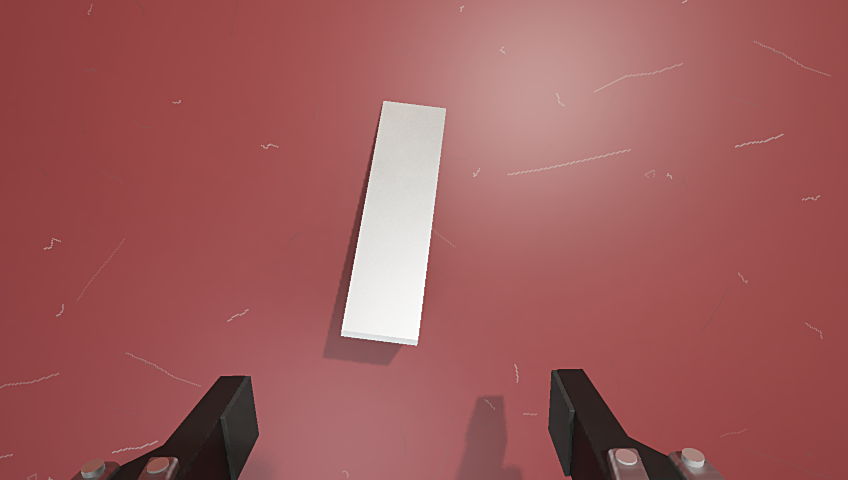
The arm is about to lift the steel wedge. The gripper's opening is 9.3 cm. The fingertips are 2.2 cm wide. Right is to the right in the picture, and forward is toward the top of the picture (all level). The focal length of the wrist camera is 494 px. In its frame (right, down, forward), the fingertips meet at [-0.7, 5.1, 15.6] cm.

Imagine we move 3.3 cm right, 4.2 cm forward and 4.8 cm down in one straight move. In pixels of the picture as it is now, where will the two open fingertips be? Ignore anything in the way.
[374, 262] and [601, 257]

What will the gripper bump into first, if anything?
The steel wedge
